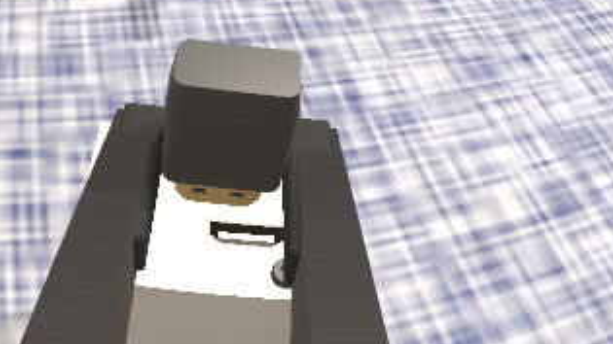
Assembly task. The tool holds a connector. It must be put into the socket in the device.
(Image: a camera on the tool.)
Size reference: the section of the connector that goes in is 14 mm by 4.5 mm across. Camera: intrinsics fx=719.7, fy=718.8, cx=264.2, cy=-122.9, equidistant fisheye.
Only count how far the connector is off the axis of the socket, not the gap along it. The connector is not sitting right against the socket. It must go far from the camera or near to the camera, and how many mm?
Far from the camera, by 8.9 mm.
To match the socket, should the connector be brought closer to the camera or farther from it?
Farther
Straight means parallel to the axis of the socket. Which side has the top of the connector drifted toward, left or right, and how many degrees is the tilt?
Right, 2°
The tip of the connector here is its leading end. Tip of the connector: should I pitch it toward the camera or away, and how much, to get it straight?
Toward, 7°
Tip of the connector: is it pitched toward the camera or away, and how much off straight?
Away, 7°
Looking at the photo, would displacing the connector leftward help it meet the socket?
No
